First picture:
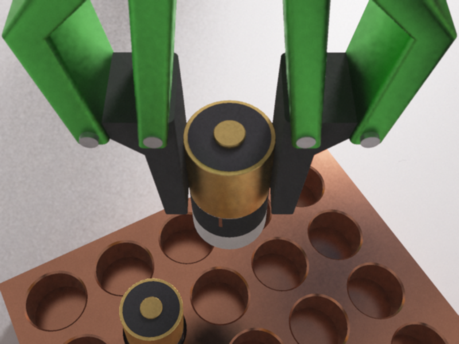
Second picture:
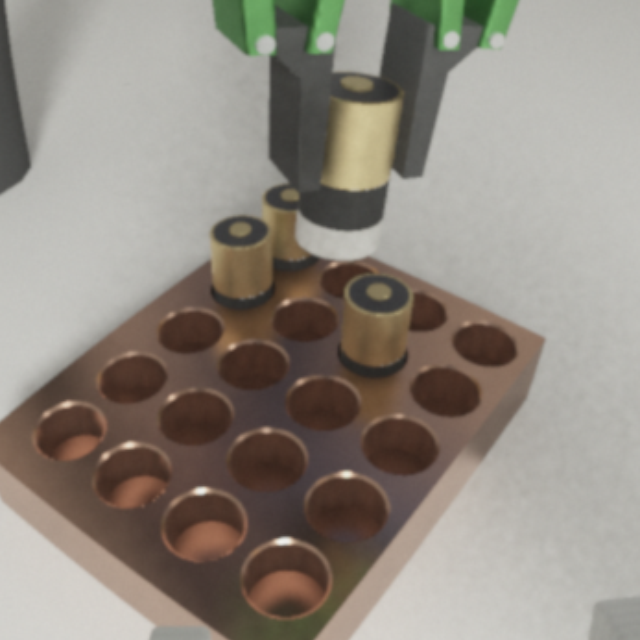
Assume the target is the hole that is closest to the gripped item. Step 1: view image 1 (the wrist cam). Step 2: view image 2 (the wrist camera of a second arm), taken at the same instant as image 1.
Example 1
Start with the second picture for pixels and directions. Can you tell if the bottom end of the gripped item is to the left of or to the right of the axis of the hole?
Right
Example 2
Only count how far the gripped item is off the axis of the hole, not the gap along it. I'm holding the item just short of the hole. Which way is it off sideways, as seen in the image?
Right.
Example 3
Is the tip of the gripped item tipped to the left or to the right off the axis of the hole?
Left
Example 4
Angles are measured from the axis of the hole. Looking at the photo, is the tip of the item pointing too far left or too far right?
It's pointing too far left.
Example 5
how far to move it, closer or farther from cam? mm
farther, 1.9 mm
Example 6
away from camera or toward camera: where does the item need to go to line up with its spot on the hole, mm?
away from camera, 1.9 mm
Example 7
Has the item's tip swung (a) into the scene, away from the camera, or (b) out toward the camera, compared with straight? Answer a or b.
b
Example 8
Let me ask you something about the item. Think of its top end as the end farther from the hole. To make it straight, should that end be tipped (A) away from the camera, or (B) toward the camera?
B
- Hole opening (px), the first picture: (220, 294)
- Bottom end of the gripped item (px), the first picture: (229, 216)
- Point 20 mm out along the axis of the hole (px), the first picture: (222, 279)
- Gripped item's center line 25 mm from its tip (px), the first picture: (229, 181)
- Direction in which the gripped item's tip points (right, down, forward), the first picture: [0.00, 0.52, 0.85]
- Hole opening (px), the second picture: (323, 402)
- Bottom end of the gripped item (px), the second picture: (337, 237)
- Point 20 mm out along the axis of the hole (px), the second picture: (324, 364)
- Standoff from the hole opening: 76.4 mm
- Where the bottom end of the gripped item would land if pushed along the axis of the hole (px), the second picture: (328, 406)
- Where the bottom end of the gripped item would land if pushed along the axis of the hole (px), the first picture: (218, 289)
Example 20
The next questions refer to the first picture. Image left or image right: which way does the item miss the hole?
Image left
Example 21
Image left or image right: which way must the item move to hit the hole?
Image right
